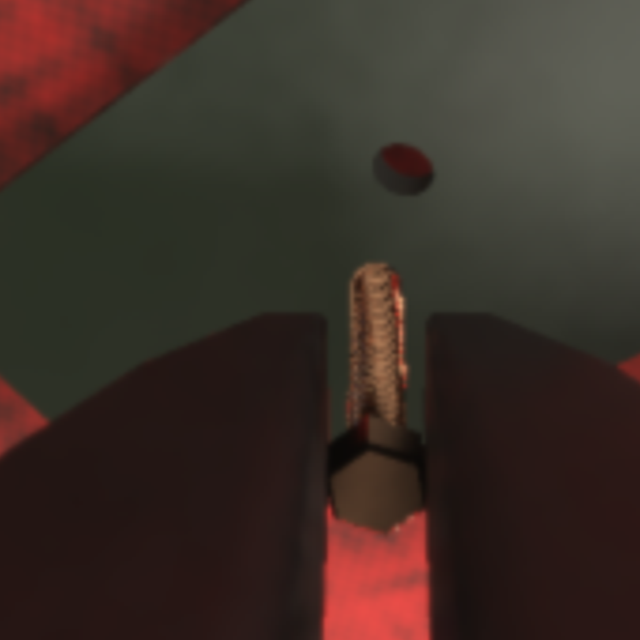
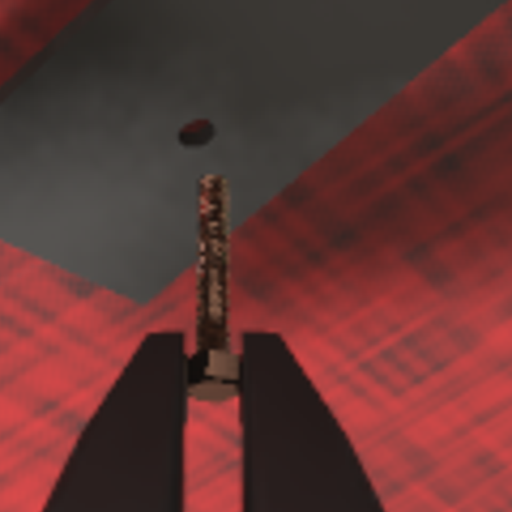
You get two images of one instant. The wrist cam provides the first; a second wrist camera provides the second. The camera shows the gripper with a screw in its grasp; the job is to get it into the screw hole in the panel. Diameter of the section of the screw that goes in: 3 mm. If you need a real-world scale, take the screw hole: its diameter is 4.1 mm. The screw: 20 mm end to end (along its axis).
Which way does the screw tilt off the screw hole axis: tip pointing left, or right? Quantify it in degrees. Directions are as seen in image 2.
16° right

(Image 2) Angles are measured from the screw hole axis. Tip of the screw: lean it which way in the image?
Left

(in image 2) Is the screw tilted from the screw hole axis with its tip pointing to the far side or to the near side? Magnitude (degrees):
8° to the near side

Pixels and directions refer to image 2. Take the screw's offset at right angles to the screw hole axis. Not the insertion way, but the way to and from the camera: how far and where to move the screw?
2.4 mm farther from the camera
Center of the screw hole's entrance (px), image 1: [402, 170]
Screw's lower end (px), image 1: [376, 283]
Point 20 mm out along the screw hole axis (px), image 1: [317, 387]
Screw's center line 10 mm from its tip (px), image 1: [376, 378]
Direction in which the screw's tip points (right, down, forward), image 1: [0.00, -0.32, 0.95]
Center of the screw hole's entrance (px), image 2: [197, 133]
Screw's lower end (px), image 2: [213, 181]
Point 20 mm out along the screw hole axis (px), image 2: [247, 297]
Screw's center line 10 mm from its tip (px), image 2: [213, 281]
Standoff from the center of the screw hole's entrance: 0.85 cm
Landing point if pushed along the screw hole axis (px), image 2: [193, 118]
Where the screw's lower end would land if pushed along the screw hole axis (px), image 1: [408, 200]

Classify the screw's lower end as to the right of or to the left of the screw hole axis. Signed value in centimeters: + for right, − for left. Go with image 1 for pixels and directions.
+0.10

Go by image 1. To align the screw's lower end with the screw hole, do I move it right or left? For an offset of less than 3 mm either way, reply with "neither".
neither

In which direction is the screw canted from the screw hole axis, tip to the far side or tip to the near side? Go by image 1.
Far side

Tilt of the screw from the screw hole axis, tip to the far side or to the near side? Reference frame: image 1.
Far side
